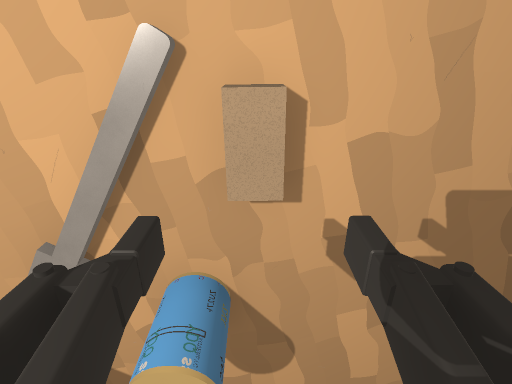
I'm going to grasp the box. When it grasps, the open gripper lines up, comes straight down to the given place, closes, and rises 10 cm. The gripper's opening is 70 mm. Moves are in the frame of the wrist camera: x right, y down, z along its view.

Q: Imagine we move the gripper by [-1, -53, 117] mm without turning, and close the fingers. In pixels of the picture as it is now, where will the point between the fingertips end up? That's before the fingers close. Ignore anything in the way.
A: [254, 146]

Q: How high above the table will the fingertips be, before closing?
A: 25 mm

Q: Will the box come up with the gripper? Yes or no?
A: Yes
